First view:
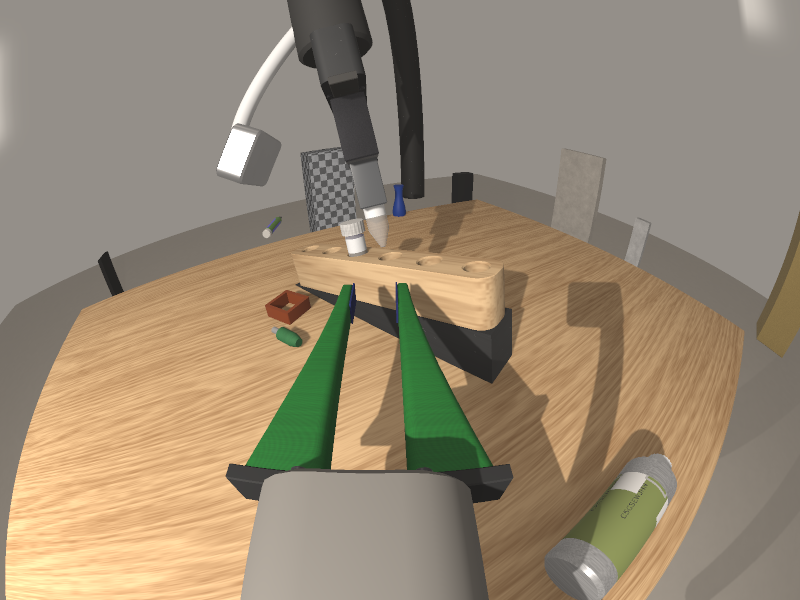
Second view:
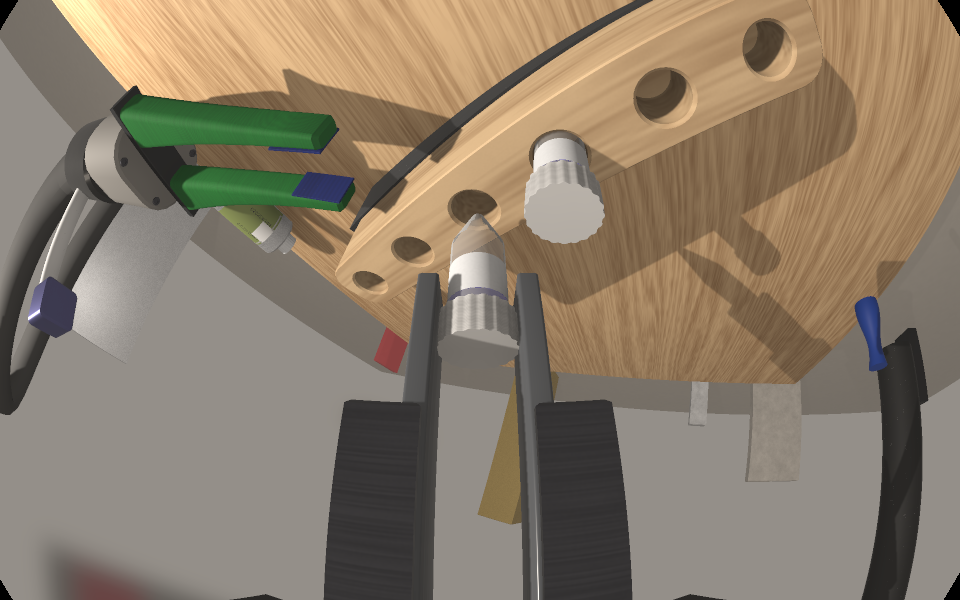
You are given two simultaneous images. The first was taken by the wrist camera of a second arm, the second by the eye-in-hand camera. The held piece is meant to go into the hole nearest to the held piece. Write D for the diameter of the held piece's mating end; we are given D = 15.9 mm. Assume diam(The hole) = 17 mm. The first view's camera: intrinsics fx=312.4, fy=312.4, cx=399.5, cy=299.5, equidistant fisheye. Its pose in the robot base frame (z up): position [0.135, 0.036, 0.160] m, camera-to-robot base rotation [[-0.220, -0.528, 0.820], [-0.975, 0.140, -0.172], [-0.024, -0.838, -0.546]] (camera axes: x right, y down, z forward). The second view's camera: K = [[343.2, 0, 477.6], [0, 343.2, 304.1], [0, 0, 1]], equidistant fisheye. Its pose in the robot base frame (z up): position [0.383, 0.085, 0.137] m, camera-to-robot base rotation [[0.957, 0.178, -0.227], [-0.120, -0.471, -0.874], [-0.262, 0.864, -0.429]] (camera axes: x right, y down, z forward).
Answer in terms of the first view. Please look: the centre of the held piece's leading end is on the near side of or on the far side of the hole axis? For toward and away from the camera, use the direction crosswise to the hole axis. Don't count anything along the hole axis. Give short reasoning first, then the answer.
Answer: The first view: tip at (383, 246), hole at (390, 256)
The second view: tip at (477, 218), hole at (474, 210)
Let g be the gap along the axis, d the offset away from the first view's camera, and s the offset to the right in the first view
s ≈ -3.7 mm
In the first view it looks 8.1 mm out along the axis: 0.95 g + 0.31 d = 8.1
In the second view it looks 1.8 mm across the axis (right is positive): 0.99 d + 0.16 s = 1.8
Solving: g = 7.7 mm, d = 2.4 mm
=> far side

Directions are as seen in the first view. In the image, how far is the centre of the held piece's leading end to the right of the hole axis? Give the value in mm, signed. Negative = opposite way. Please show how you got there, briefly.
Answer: Tip at (383, 246), hole at (390, 256)
Gap along the axis ≈ 7.8 mm
Pushed straight in, it lands at (385, 256)
Its miss has a component of 4.8 px left
Scale that way ≈ 1.3 px/mm
Offset = 4.8 / 1.3 = 3.7 mm
=> -3.7

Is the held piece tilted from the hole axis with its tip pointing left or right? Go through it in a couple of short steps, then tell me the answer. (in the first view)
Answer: Tip at (383, 246)
30 mm back along its center line: (374, 208)
If it were straight, that would be at (376, 208)
The difference has a component of 2.2 px left
At about 1.34 px/mm, that's 2.2 / 1.34 = 1.6 mm
Its back end leans asin(1.6 / 30) = 3° that way, so its tip points right
=> right

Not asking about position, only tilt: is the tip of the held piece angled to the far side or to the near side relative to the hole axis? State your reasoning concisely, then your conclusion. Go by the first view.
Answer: If it were straight, the held piece would be seen about 74° from end-on
It's seen about 82° from end-on
Its back end leans 82 - 74 = 8° to the far side, so its tip points to the near side
=> near side

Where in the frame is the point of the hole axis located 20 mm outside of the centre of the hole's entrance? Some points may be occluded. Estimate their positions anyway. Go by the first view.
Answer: (385, 231)

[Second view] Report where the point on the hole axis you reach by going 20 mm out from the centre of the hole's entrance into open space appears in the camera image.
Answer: (464, 251)

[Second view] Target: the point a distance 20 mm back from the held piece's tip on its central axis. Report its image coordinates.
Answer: (477, 261)

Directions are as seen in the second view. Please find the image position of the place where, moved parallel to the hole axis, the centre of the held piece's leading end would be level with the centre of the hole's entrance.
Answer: (481, 203)
